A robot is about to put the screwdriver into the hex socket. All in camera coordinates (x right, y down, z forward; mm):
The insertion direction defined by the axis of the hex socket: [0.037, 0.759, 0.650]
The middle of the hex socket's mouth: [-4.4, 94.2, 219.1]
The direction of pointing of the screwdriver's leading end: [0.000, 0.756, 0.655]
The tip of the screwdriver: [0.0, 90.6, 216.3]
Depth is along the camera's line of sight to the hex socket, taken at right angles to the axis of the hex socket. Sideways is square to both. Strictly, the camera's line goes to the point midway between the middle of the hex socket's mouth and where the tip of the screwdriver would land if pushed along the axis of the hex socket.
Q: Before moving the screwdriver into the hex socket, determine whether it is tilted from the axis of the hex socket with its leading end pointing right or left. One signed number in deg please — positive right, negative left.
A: -2
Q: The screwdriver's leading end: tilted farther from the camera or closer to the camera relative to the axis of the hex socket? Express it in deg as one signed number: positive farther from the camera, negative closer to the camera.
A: 1
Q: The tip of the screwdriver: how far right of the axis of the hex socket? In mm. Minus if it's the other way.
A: 4.6
